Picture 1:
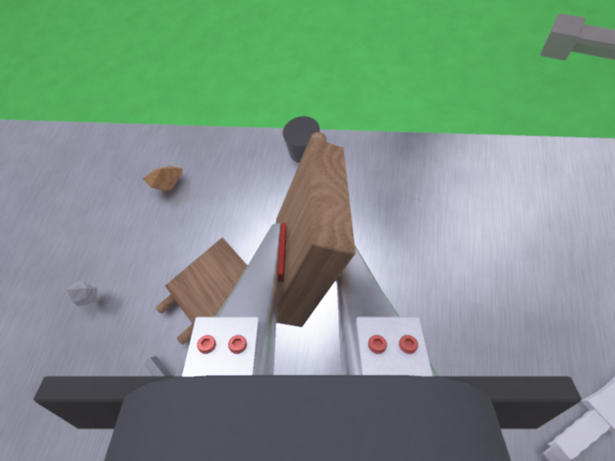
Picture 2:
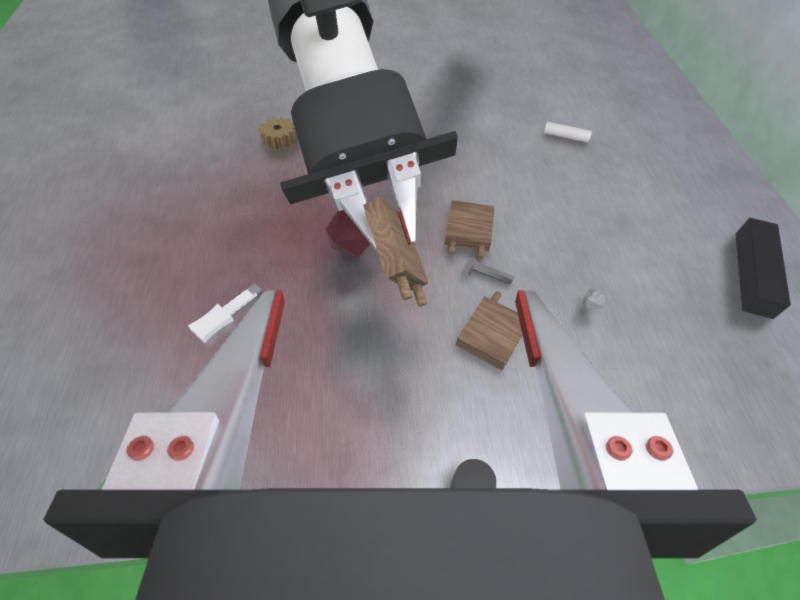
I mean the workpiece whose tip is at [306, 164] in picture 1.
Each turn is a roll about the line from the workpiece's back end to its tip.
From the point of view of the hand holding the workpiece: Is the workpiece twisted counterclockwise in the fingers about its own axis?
no
